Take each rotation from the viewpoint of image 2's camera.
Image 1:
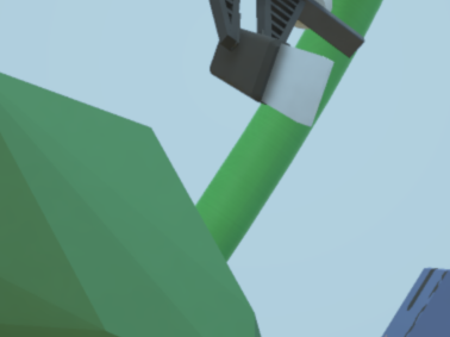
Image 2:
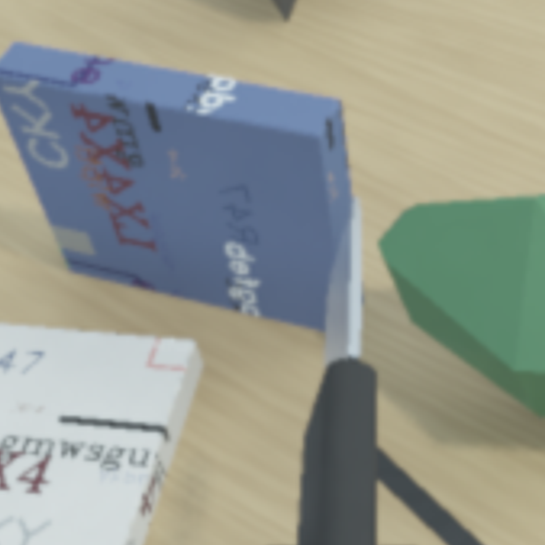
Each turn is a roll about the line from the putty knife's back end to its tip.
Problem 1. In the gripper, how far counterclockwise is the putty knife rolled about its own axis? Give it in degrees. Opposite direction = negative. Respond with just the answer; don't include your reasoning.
-16
